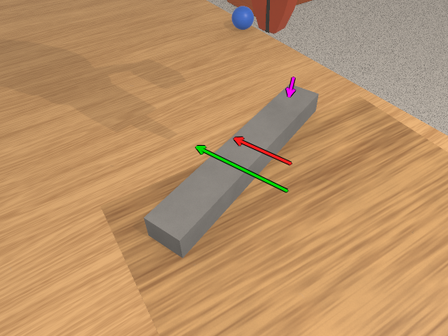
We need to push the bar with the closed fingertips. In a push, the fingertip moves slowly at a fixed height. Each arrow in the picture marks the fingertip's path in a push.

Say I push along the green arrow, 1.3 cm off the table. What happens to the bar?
It slides, and turns clockwise by about 35° (seen from above).
